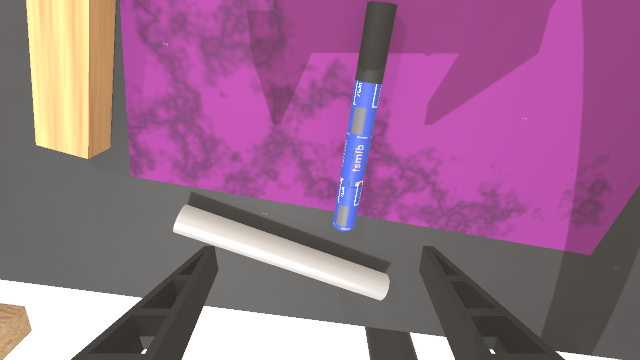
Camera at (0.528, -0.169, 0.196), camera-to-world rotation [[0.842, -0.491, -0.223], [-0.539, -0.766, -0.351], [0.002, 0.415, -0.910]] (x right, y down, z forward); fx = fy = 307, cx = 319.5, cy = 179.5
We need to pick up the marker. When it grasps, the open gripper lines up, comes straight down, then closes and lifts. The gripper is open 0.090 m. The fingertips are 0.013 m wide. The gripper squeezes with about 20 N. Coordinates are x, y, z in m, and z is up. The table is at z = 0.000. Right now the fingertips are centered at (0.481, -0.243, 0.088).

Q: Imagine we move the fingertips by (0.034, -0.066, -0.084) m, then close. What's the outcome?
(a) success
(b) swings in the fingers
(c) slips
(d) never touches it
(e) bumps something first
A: e
